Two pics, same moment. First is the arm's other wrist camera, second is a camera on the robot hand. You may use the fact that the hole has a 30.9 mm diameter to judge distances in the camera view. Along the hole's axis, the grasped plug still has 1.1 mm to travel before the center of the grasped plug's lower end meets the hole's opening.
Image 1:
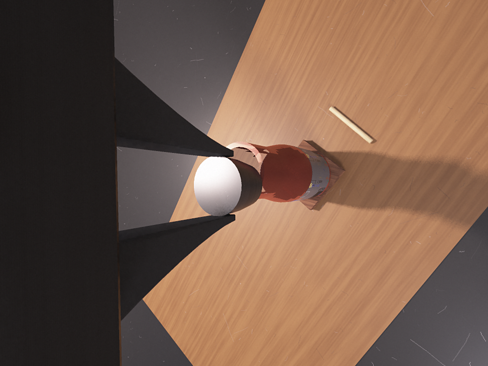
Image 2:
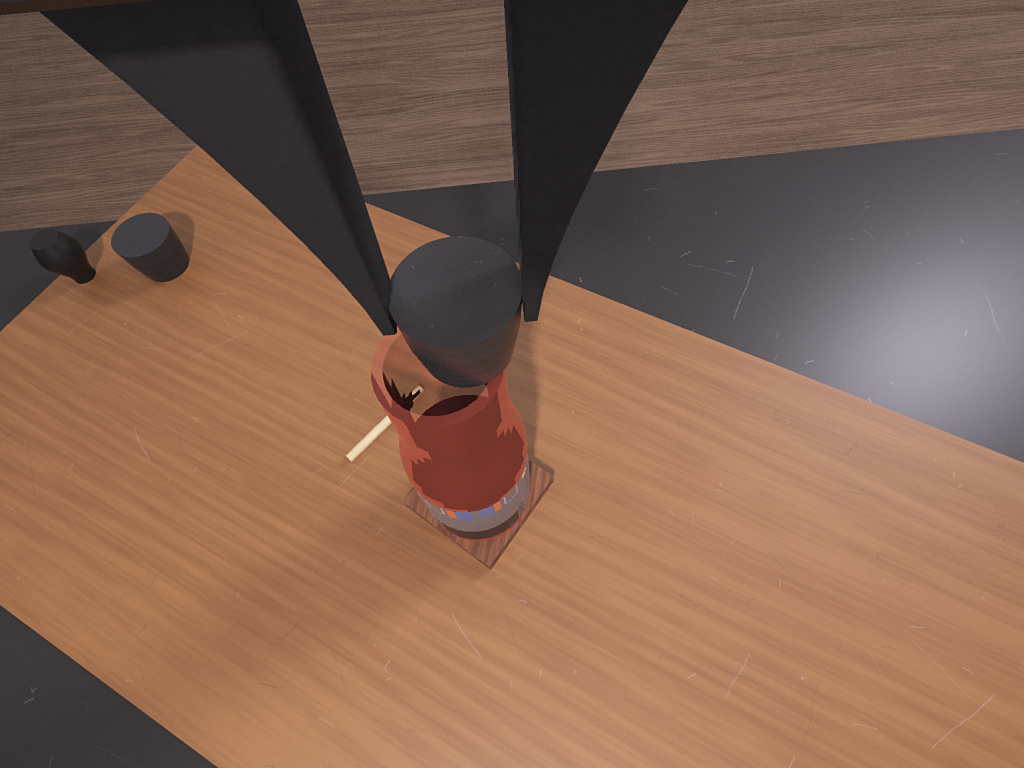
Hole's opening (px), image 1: (238, 171)
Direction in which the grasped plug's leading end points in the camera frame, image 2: [0.04, 0.45, 0.89]
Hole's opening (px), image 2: (437, 365)
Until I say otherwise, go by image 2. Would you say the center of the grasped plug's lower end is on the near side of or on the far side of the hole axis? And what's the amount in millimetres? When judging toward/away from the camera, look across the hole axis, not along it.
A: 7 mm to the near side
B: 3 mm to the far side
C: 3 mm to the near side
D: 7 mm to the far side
B
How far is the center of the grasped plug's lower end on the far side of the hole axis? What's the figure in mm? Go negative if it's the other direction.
3
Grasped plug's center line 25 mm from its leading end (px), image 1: (218, 185)
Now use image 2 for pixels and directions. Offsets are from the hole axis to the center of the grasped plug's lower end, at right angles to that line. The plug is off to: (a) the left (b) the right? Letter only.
b
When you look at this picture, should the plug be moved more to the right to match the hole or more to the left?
left
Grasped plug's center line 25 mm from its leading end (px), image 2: (455, 293)
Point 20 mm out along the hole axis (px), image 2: (424, 326)
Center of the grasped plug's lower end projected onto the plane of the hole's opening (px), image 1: (244, 185)
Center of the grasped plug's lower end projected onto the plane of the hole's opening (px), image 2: (467, 348)
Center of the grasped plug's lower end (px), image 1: (243, 185)
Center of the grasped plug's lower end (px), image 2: (467, 346)
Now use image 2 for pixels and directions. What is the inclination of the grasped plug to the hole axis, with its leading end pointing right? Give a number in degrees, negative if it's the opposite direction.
0
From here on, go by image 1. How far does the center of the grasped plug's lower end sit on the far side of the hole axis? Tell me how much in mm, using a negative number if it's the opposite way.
-5
